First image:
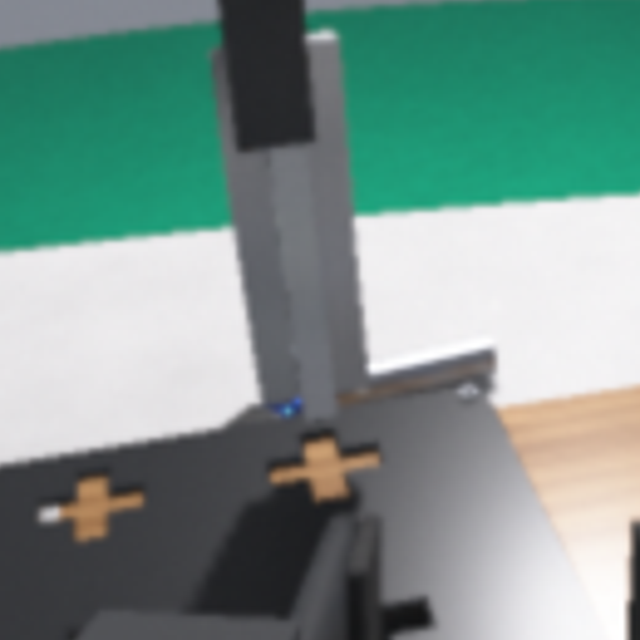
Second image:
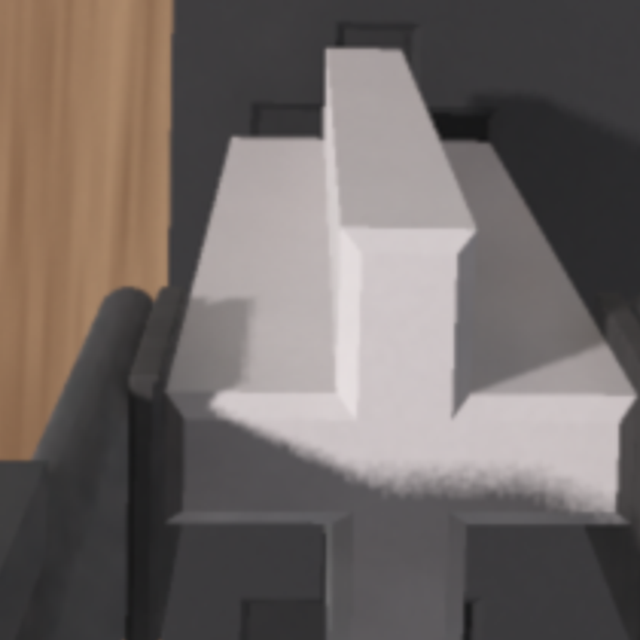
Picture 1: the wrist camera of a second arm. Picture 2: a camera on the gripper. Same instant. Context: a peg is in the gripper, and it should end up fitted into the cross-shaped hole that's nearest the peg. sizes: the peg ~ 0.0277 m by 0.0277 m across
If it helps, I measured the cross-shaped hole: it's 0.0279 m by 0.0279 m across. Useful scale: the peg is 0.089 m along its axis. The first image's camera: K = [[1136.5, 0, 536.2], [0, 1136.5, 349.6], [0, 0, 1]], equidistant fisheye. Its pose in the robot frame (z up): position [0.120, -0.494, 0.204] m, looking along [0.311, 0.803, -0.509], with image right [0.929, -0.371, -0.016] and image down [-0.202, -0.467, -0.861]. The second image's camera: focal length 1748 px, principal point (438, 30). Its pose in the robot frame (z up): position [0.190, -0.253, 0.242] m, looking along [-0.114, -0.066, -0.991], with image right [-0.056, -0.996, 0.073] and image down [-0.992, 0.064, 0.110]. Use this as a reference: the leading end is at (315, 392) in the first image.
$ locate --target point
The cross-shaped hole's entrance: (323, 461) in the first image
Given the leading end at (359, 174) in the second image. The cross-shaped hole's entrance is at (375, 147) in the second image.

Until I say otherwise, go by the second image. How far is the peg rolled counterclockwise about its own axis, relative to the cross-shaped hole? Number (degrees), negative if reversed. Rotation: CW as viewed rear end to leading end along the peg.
0

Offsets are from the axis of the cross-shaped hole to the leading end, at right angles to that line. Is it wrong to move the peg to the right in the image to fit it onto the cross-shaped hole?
No

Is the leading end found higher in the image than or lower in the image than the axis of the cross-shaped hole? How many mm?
Higher, 0.5 mm

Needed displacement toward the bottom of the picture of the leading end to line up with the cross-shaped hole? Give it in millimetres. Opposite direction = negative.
0.5

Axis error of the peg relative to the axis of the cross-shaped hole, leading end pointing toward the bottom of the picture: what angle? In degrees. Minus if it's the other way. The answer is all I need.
0
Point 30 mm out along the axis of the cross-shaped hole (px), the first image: (309, 361)
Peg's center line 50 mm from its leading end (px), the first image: (291, 206)
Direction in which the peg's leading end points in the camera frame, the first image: [0.02, 0.86, 0.51]
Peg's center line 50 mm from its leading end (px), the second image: (377, 293)
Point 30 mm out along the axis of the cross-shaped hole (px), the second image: (386, 198)
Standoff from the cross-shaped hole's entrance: 19.4 mm
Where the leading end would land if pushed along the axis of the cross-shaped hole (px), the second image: (355, 143)
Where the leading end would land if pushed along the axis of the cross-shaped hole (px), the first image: (324, 456)
